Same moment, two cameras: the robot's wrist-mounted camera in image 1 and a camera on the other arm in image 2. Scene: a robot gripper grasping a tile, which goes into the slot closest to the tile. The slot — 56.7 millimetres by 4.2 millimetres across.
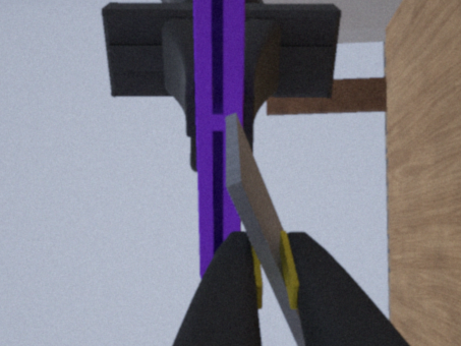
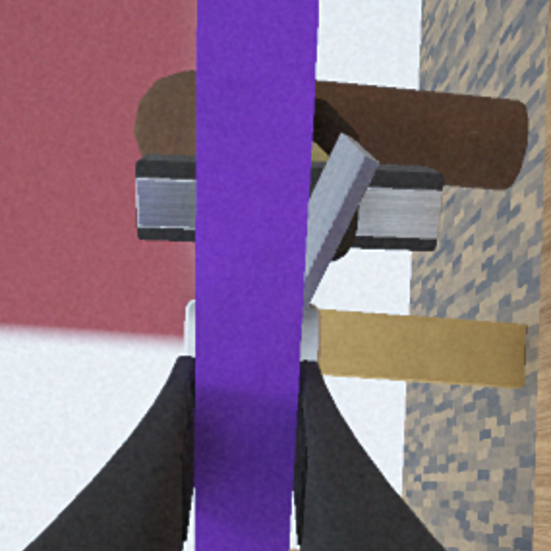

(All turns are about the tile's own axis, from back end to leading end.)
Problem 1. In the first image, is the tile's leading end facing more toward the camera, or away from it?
Away
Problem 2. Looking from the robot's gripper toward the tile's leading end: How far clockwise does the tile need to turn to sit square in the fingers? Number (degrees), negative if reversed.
23
